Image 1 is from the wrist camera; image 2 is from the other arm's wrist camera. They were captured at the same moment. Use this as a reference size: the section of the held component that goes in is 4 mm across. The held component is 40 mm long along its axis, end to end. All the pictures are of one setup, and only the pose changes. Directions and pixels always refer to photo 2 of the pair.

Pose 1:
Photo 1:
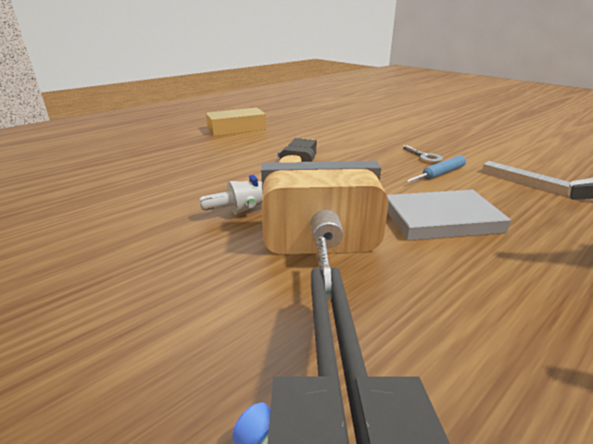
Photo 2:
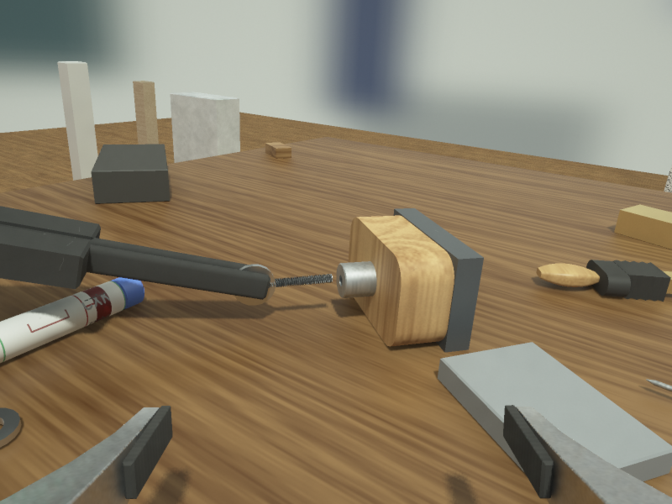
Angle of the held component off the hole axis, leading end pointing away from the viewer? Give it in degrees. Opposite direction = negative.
-3

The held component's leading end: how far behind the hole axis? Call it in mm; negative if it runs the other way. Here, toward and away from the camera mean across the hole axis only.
3

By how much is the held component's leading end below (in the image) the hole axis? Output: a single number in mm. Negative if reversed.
-1

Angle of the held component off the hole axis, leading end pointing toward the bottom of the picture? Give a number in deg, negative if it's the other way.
-1

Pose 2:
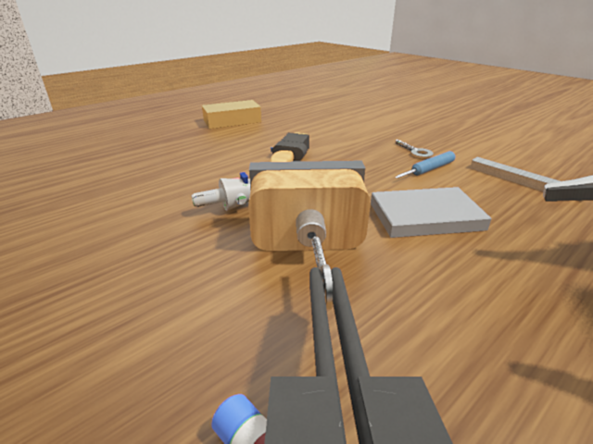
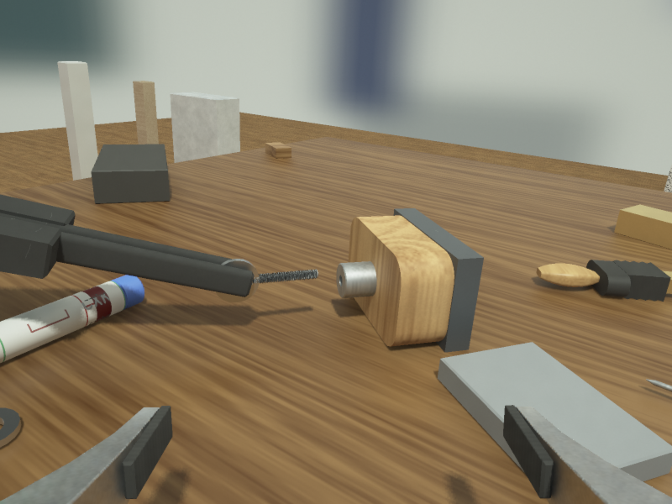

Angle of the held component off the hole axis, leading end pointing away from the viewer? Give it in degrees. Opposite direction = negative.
2

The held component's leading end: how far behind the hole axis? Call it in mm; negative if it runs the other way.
-3

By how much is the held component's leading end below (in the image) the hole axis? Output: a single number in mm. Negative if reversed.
-3

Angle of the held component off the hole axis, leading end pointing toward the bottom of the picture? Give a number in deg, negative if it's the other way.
-1

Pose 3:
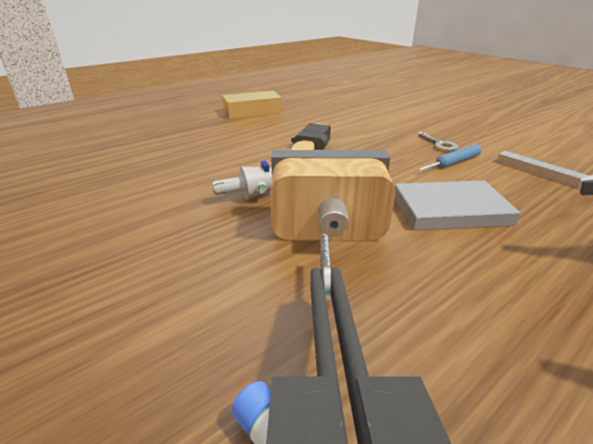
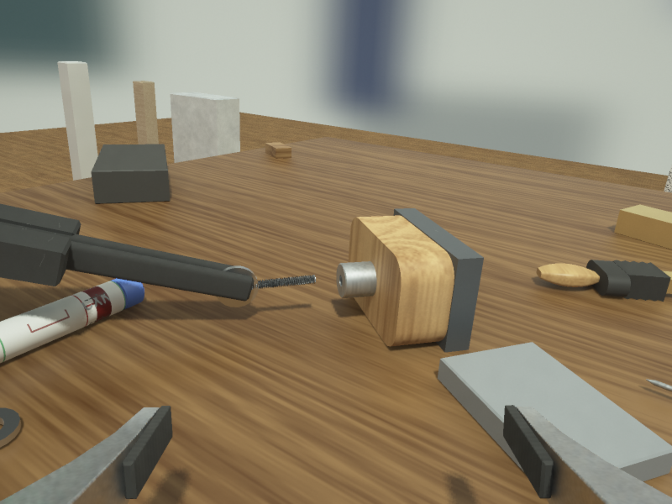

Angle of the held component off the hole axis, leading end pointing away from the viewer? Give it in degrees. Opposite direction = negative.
-3

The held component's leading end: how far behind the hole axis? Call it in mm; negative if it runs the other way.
5

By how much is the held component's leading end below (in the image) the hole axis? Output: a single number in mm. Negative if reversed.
-1

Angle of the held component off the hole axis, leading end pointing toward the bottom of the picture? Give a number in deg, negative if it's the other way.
-2

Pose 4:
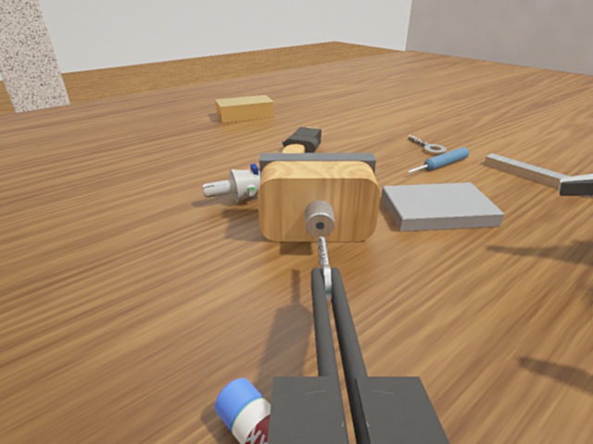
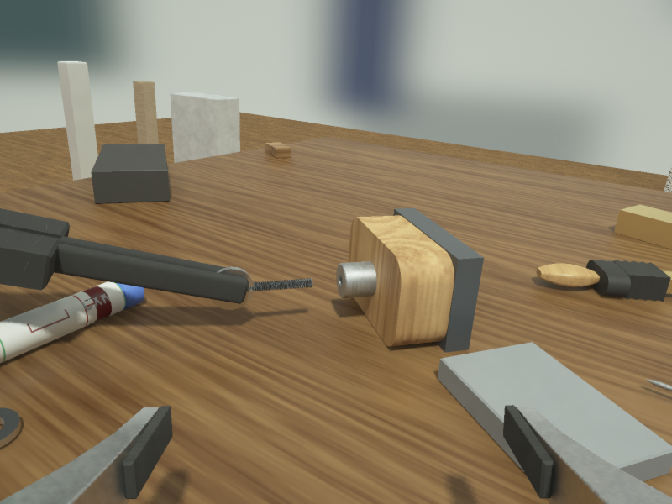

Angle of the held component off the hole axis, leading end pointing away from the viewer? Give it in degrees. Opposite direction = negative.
0

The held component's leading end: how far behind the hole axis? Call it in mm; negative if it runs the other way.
0

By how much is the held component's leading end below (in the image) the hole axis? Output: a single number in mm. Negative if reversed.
0

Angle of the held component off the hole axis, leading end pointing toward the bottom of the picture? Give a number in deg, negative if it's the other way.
0

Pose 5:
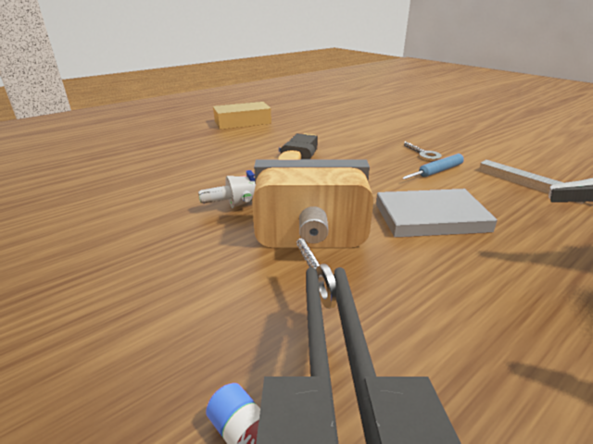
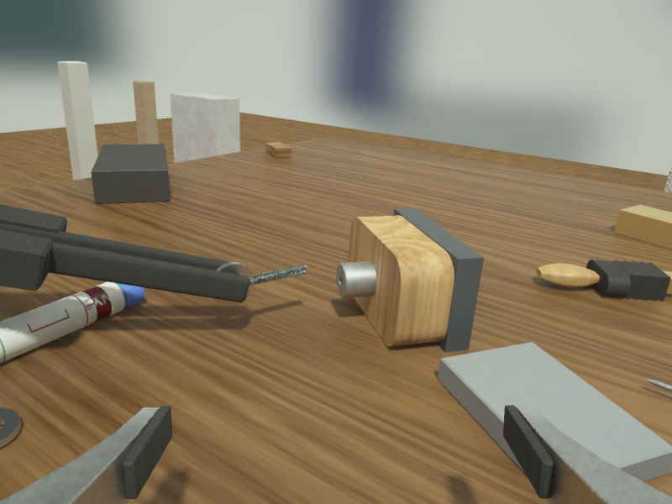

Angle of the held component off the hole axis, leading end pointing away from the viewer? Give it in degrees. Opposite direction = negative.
16

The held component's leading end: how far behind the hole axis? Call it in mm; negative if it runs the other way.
5

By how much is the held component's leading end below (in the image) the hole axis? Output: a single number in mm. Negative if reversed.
-6

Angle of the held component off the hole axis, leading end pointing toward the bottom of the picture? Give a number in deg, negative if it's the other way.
-7

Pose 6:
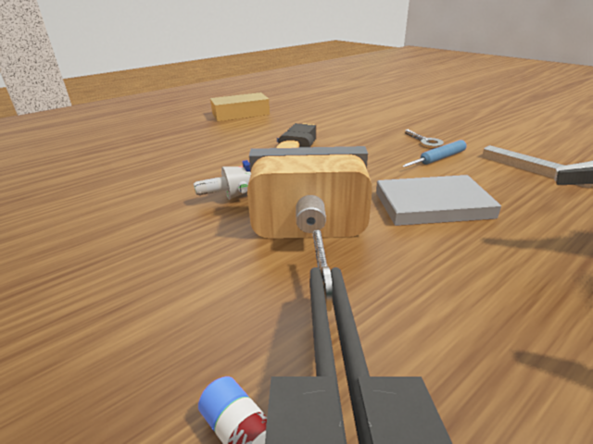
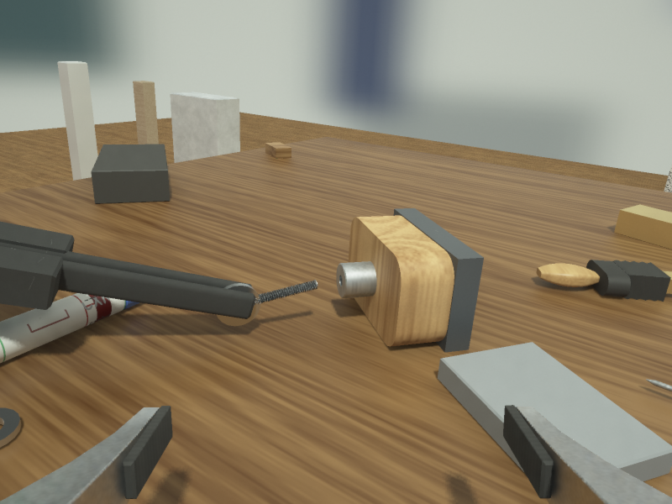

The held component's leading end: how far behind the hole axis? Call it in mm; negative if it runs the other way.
-2

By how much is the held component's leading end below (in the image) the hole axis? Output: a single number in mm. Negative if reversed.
1

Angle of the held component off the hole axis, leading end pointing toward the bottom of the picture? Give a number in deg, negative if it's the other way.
-10
